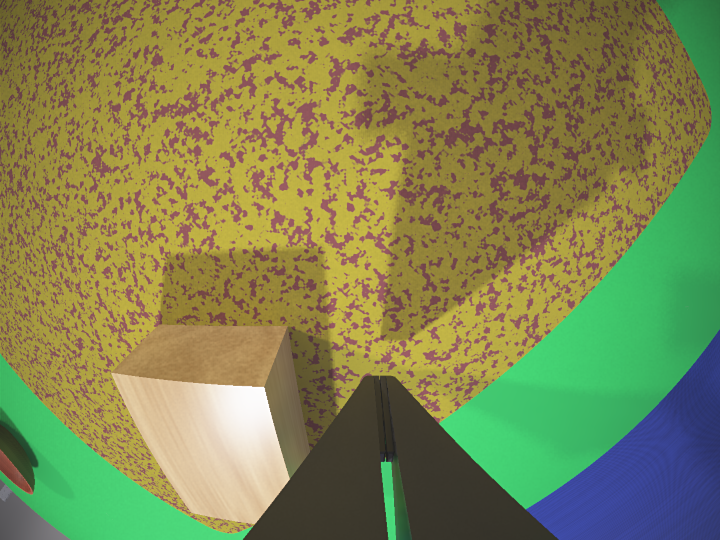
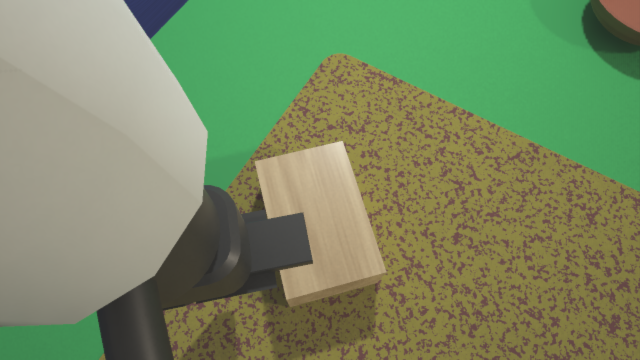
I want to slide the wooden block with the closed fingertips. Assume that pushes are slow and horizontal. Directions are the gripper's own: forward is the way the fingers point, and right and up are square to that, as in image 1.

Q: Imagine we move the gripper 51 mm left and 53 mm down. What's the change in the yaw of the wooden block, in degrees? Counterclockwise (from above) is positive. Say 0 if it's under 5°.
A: -22

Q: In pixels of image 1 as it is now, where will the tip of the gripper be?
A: (260, 460)

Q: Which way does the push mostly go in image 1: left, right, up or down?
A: left

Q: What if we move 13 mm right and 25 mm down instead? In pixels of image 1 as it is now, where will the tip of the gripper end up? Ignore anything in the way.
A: (408, 427)
